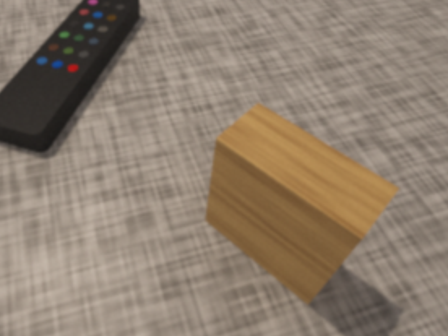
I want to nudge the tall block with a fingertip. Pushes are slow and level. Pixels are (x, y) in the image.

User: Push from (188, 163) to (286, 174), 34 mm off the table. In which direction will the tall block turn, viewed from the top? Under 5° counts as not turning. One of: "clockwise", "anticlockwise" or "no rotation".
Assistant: clockwise
